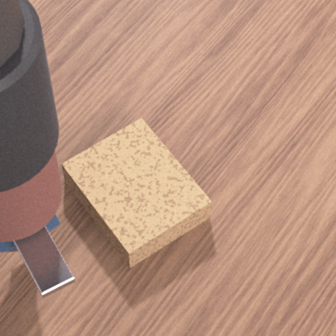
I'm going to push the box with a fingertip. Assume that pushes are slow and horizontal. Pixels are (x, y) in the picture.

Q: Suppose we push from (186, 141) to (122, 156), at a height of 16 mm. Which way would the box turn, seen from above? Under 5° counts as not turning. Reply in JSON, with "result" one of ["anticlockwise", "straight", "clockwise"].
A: {"result": "anticlockwise"}
